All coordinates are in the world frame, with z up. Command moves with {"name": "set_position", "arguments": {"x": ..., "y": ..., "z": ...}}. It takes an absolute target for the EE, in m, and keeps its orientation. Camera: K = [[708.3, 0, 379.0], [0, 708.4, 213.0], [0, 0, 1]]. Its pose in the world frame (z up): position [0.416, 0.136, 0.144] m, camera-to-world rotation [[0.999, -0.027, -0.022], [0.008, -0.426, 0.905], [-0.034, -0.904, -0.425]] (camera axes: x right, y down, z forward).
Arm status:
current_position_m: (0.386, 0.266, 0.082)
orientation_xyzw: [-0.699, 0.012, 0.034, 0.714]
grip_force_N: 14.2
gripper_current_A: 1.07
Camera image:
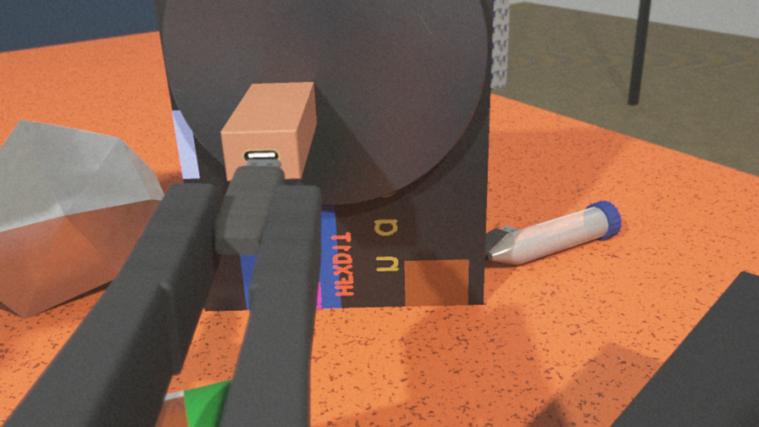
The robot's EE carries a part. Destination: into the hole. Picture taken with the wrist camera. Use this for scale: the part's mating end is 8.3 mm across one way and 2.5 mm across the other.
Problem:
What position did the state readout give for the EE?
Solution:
(0.386, 0.266, 0.082)
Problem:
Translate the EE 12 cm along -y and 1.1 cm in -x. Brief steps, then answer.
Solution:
Now at (0.386, 0.266, 0.082)
Move by (-0.011, -0.120, 0.000)
x: 0.386 - 0.011 = 0.375
y: 0.266 - 0.120 = 0.146
z: 0.082 + 0.000 = 0.082
Answer: {"name": "set_position", "arguments": {"x": 0.375, "y": 0.146, "z": 0.082}}
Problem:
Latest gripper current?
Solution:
1.07 A
